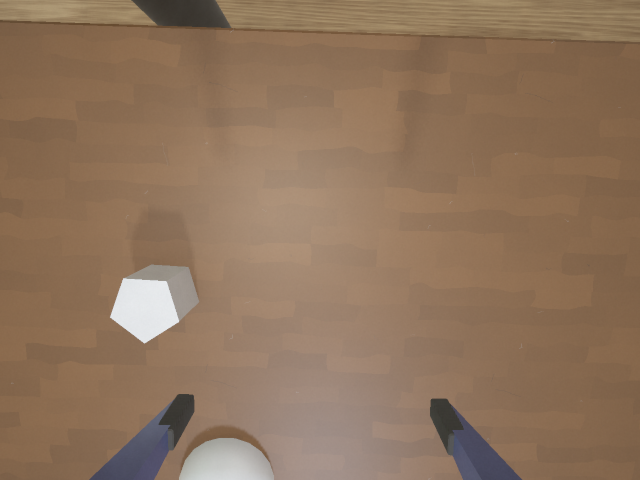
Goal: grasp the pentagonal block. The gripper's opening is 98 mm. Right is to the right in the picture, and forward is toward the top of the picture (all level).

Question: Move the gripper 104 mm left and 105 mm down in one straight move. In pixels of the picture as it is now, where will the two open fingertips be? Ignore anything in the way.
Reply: (86, 319) and (233, 321)

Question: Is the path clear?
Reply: Yes
